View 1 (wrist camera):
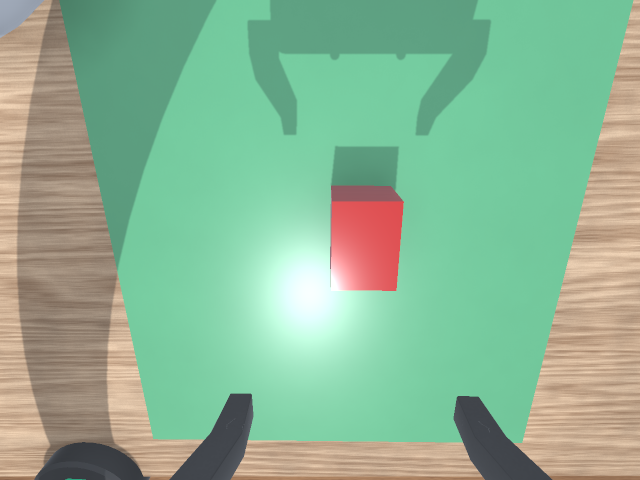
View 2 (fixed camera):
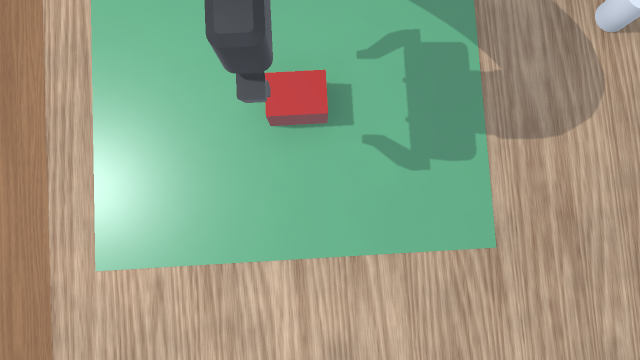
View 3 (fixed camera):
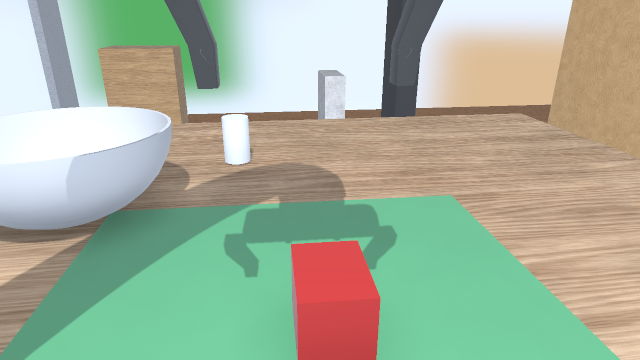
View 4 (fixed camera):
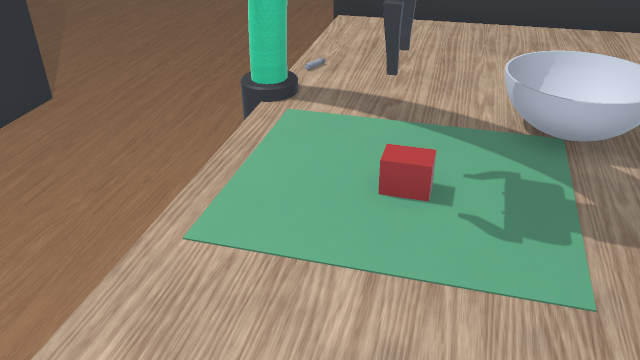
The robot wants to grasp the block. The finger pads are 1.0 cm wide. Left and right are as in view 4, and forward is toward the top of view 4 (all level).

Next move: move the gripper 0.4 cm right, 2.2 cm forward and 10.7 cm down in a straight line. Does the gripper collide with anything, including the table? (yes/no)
yes
